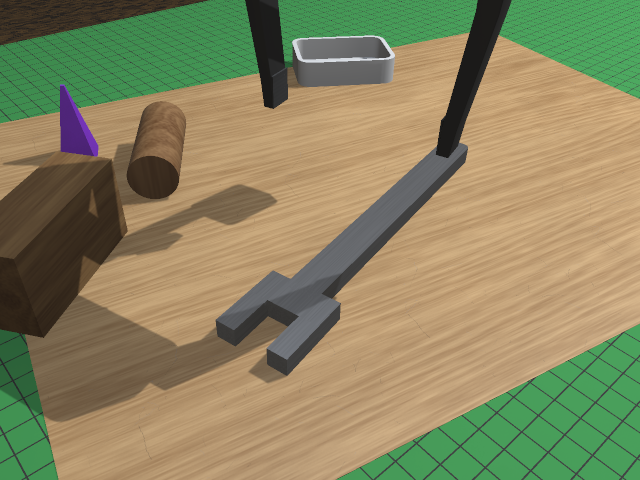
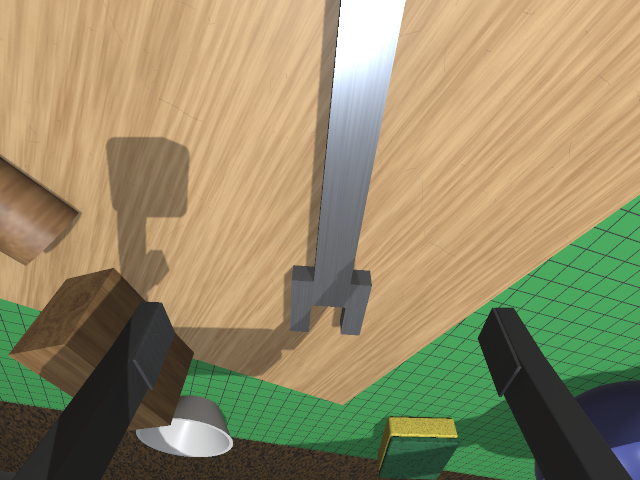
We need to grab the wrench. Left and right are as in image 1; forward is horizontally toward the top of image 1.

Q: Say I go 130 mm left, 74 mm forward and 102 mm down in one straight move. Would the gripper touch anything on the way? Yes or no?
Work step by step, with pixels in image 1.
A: Path of the gripper's tip: [356, 125] to [182, 194]
Height above the table: 92 mm to -10 mm
After 106 mm, a finger hits the rod at [169, 152].
Answer: Yes
